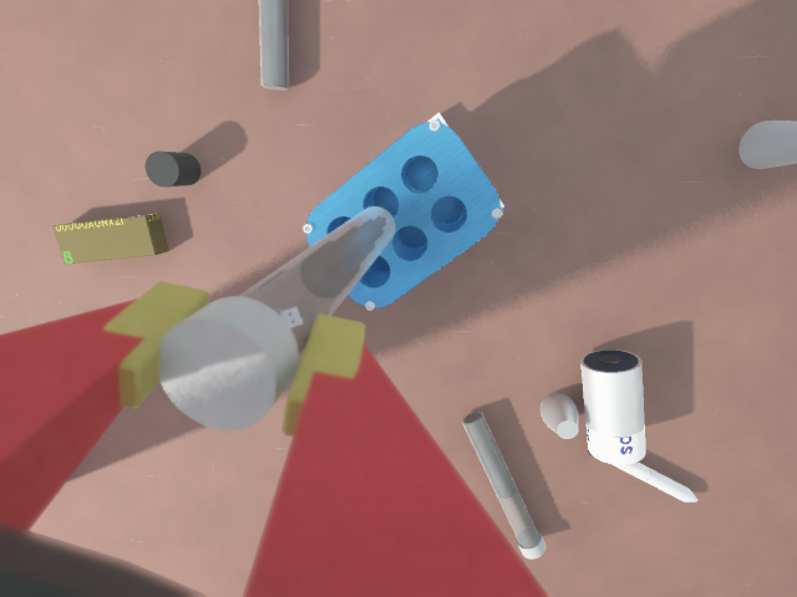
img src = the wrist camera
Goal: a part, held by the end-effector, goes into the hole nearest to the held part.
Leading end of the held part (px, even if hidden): (376, 226)
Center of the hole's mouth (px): (380, 205)
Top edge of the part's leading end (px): (375, 208)
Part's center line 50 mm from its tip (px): (338, 261)
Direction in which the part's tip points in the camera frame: [0.16, -0.34, 0.93]
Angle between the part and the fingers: 10 degrees

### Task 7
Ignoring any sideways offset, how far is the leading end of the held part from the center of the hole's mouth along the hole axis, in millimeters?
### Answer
Can't tell exactly from nearly end-on: about 27 to 49 mm. A look from the side would help.
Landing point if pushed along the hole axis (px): (387, 215)

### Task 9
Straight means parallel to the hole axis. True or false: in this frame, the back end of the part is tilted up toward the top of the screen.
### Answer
False

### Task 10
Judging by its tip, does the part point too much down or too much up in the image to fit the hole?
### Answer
up

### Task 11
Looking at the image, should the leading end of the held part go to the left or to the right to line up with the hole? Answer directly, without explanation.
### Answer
Left

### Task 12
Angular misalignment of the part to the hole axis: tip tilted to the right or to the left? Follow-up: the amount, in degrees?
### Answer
Right, 4 degrees

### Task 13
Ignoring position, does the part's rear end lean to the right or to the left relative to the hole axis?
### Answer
Left

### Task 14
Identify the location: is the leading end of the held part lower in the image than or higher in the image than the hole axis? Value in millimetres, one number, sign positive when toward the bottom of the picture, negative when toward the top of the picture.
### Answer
+4.7

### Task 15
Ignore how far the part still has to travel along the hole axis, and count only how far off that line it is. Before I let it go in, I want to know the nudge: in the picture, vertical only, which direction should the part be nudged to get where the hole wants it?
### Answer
Up
